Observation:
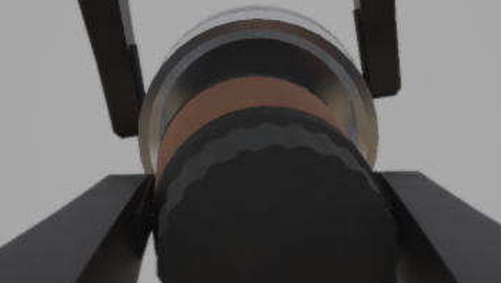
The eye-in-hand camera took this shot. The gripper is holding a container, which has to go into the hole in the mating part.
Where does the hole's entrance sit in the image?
[258, 138]

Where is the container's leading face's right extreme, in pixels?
[335, 162]

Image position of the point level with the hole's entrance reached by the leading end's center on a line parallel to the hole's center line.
[253, 140]

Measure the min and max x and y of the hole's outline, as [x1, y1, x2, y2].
[158, 40, 357, 232]

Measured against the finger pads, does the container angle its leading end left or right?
left

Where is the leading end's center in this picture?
[252, 164]

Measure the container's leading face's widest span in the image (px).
168

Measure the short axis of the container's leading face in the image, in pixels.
160

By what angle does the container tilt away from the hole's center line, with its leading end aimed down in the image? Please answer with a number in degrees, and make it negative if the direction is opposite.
0

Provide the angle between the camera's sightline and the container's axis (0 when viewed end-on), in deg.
16

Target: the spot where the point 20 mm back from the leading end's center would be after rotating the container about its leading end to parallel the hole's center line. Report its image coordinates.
[251, 198]

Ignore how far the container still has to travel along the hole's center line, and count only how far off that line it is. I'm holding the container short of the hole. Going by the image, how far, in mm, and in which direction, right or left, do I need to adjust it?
1 mm, right

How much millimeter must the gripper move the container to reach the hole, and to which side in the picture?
1 mm to the right

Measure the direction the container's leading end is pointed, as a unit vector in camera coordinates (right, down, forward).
[-0.09, -0.24, 0.97]

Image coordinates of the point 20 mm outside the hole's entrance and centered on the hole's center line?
[258, 166]

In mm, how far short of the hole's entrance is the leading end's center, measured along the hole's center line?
Unclear from nearly end-on: probably 13 to 33 mm. A side view would help.
